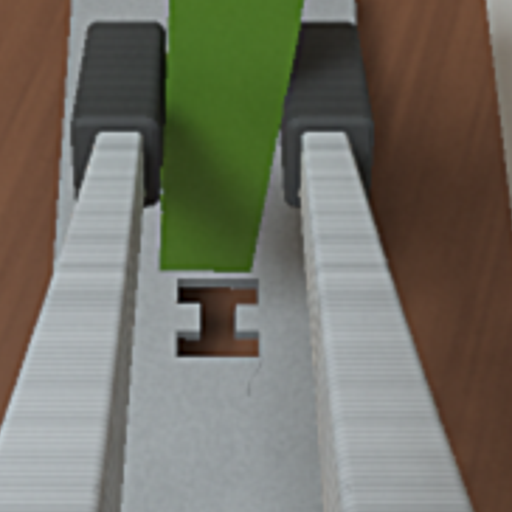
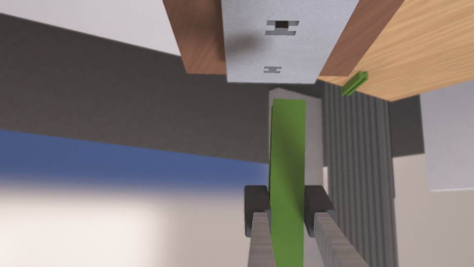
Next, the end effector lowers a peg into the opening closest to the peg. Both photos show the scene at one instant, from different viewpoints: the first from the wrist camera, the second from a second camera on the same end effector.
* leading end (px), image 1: (205, 229)
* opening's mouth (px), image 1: (217, 317)
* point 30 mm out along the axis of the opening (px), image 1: (222, 218)
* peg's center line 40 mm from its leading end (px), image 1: (225, 48)
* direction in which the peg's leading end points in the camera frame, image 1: [-0.06, 0.49, 0.87]
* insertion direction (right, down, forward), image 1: [-0.02, 0.52, 0.86]
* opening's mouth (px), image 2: (281, 28)
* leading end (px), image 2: (287, 104)
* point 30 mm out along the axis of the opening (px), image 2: (281, 109)
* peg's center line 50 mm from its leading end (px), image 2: (283, 259)
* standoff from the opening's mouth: 28.3 mm
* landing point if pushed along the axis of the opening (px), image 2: (287, 27)
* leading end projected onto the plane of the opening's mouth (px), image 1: (203, 321)

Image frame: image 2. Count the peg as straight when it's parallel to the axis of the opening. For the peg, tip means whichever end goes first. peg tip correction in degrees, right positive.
-2

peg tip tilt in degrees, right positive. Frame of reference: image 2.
2

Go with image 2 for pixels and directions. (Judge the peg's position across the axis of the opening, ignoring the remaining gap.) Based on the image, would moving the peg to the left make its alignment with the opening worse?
No

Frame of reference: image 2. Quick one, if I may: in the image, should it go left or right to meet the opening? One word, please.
left

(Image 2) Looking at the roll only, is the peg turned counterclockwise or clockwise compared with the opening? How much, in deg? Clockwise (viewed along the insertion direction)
0 degrees

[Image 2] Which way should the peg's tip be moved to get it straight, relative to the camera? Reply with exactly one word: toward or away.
toward
